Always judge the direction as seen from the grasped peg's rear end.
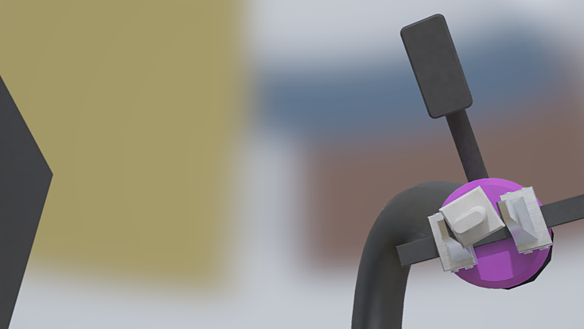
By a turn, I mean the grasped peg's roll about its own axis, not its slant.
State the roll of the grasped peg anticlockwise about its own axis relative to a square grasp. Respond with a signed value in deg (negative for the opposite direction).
-14
